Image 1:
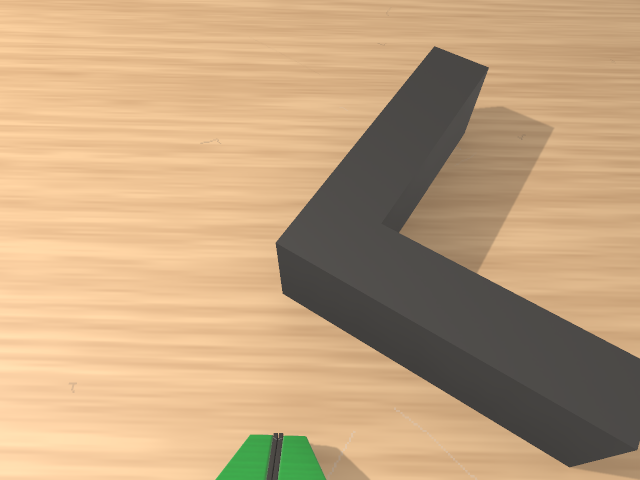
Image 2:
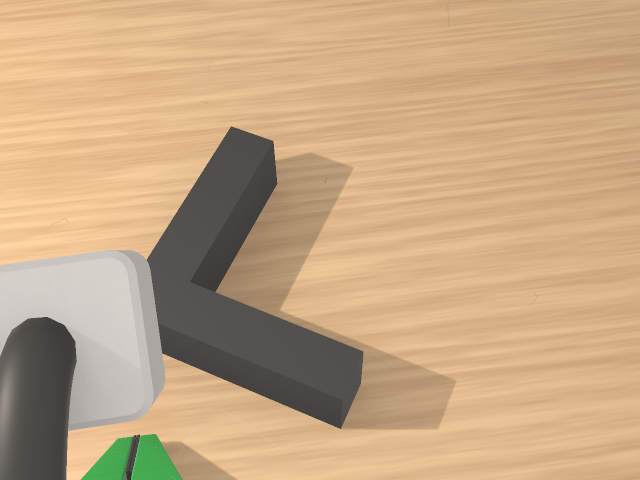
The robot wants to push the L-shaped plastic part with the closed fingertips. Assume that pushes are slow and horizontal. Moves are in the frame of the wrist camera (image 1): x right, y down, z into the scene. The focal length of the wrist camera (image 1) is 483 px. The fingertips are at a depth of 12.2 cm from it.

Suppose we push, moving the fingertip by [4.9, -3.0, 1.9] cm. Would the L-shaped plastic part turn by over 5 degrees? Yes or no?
Yes

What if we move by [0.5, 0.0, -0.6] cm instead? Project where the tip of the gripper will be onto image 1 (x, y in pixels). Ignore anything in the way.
[296, 455]
